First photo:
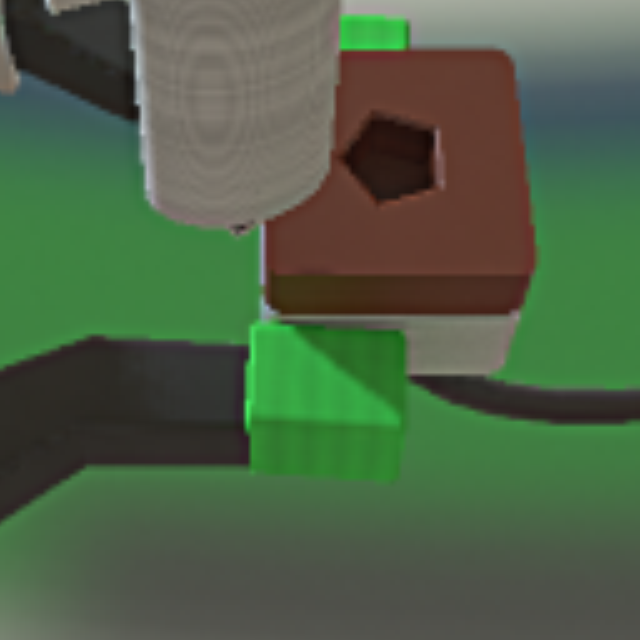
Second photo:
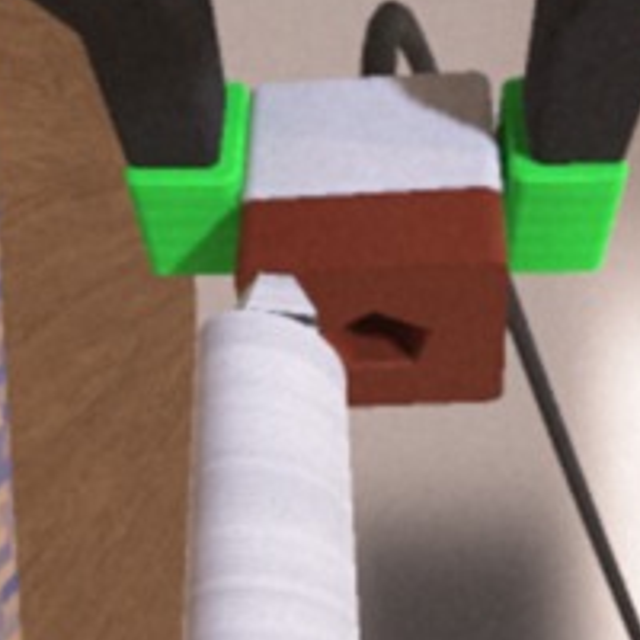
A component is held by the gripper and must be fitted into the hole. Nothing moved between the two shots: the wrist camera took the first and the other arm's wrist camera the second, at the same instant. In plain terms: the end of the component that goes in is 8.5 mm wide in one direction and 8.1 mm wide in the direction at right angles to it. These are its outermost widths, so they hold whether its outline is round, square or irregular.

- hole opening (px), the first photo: [394, 157]
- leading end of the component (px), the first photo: [239, 214]
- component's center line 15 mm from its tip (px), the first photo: [238, 121]
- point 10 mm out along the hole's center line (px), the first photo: [402, 101]
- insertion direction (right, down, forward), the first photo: [0.02, 0.59, 0.80]
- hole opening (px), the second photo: [378, 343]
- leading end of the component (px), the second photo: [272, 289]
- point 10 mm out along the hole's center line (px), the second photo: [379, 439]
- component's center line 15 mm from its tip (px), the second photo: [273, 455]
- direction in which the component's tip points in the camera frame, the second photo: [-0.05, -0.81, 0.58]
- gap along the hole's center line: 3 mm
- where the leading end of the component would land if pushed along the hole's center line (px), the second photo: [274, 255]
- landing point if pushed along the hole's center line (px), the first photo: [239, 232]
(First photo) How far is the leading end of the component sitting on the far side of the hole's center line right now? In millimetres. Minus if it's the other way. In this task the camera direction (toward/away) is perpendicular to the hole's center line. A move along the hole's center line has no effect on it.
-9
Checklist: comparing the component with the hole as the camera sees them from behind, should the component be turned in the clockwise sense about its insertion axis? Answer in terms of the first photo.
Yes
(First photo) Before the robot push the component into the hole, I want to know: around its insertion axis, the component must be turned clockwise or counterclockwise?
Clockwise
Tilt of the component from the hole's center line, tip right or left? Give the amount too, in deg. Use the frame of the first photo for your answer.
0°
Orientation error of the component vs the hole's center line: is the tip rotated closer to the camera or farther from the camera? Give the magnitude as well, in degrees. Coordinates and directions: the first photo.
3° closer
